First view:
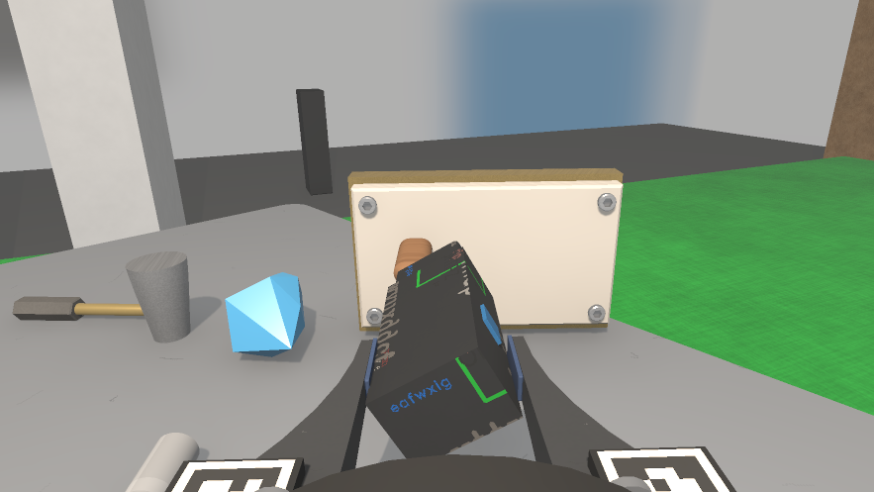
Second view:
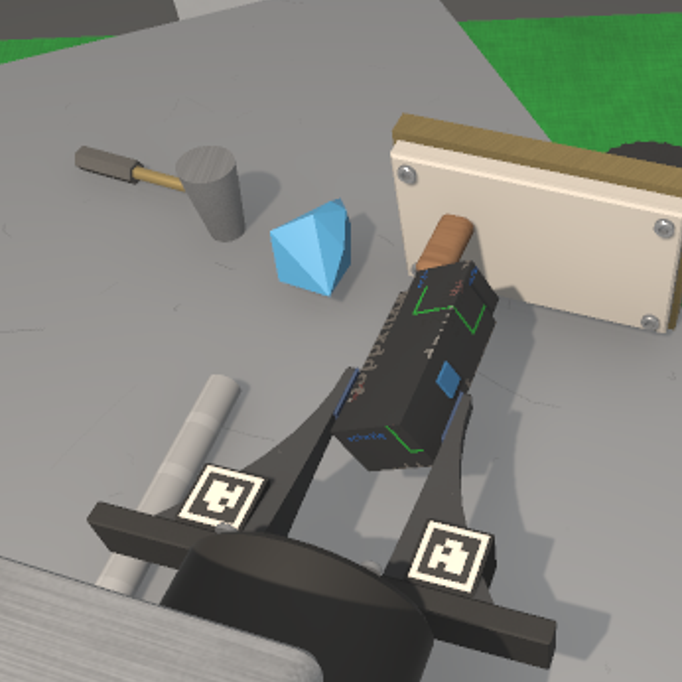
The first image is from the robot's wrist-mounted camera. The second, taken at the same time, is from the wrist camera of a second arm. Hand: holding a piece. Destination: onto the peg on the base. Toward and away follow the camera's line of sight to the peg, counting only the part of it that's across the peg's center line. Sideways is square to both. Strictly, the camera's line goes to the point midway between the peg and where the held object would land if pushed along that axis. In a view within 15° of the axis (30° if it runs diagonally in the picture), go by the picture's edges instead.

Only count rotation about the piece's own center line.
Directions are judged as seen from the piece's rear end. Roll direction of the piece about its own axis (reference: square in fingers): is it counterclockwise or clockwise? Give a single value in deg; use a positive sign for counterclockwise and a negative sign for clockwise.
29.1
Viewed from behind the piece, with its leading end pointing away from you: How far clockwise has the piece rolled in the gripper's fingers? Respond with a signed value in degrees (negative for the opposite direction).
-29.1
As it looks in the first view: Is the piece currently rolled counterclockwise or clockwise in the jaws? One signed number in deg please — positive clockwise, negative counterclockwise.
-29.1
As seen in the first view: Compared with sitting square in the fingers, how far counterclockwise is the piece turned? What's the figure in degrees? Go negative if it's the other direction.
29.1
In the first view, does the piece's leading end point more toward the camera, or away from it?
Away
